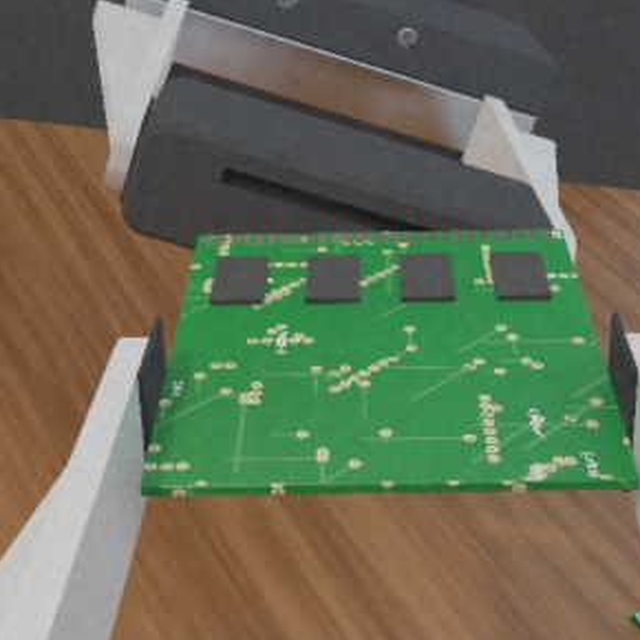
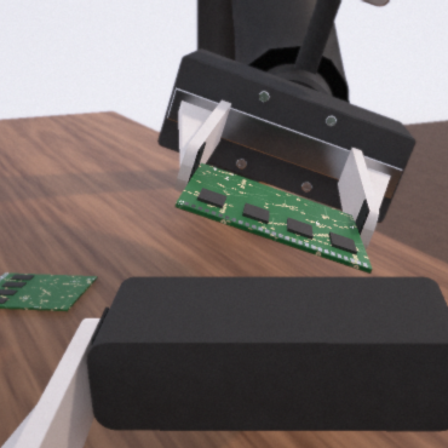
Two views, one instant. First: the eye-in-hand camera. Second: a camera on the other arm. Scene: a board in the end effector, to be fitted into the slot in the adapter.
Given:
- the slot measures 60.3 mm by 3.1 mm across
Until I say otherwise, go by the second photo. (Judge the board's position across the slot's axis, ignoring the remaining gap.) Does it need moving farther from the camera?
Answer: Yes.
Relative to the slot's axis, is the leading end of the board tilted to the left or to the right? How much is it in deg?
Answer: 0°
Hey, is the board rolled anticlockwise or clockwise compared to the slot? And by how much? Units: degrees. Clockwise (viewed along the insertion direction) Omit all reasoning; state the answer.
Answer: 19° anticlockwise
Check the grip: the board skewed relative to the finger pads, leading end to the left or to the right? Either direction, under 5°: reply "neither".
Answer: neither
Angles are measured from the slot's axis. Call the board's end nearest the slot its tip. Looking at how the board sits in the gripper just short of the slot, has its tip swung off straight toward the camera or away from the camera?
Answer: Its tip has swung 6° toward the camera.
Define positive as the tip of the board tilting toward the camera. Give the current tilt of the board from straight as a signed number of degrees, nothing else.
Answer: 6
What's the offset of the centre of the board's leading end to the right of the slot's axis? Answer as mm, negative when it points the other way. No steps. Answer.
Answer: 3.5
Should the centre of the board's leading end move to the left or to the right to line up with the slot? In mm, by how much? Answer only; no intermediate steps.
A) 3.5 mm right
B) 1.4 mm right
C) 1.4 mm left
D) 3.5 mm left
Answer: D
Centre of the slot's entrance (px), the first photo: (382, 222)
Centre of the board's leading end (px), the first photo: (380, 236)
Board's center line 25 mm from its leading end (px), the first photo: (383, 310)
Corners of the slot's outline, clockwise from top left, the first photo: (224, 166), (539, 262), (533, 276), (220, 182)
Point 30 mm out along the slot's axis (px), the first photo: (392, 283)
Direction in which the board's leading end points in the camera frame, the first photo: [0.00, -0.44, 0.90]
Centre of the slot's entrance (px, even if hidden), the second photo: (258, 297)
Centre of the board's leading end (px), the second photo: (274, 238)
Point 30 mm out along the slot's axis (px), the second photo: (262, 252)
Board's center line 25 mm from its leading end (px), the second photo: (275, 218)
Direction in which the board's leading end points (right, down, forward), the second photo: [-0.01, 0.32, -0.95]
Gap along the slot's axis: 25.9 mm
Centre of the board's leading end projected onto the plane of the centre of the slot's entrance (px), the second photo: (273, 276)
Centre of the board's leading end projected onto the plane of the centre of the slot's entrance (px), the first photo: (372, 187)
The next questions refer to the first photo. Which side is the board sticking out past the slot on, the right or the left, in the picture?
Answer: left
